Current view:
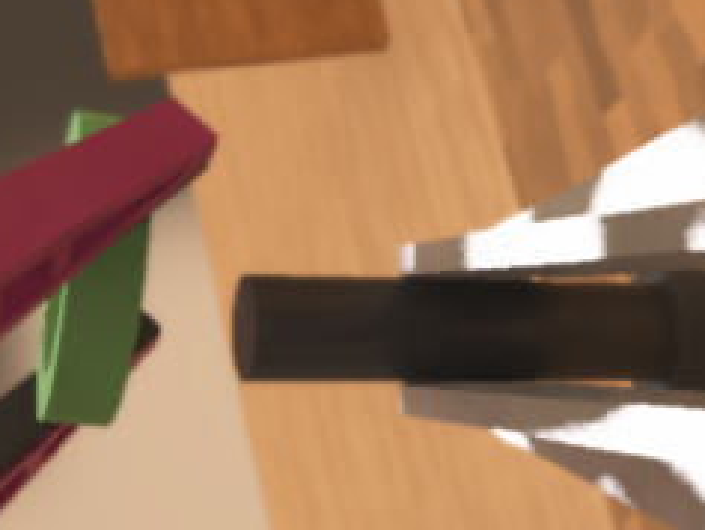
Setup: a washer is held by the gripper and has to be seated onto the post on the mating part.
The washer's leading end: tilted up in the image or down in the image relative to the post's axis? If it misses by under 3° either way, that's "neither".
down

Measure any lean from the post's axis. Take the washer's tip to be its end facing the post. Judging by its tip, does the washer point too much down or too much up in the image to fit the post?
down

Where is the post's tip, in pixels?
(243, 328)

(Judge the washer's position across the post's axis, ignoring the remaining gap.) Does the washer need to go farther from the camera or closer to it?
Farther from the camera, by 3.3 mm.

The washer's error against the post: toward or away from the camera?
Toward

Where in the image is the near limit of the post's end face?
(255, 329)

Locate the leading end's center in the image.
(124, 275)

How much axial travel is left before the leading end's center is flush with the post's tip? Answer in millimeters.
13.5 mm

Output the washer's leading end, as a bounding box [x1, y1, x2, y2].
[100, 122, 153, 427]

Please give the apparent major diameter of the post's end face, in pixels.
109 px

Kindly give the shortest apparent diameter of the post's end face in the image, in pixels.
24 px

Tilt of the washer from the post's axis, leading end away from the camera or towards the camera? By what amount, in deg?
0°

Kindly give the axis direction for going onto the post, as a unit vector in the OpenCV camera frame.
[0.96, 0.01, 0.29]

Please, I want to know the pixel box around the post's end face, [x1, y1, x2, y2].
[231, 274, 255, 383]

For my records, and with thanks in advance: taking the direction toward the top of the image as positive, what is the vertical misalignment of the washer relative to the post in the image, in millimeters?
+5.6 mm

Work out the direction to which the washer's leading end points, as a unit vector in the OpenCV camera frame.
[0.95, 0.11, 0.29]
